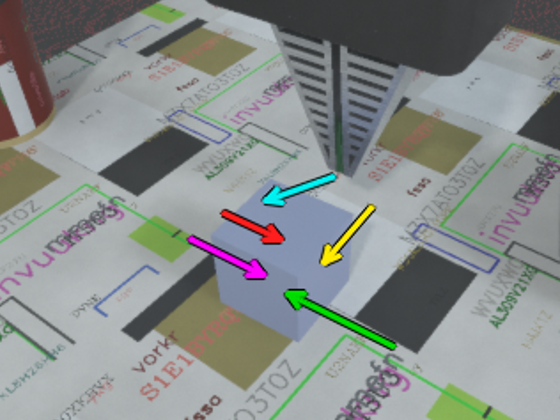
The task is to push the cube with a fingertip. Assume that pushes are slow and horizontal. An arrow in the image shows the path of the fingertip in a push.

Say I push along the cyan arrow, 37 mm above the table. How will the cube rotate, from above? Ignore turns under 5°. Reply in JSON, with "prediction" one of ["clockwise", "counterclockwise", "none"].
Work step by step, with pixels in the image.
The push goes from (332, 177) to (266, 200).
In the image, it goes mostly left.
The center of mass is at (284, 259). Projected to the push's height, it's at (283, 236).
The push's line passes above the center of mass.
Pushing left, above the center of mass, turns it counterclockwise.
Answer: {"prediction": "counterclockwise"}
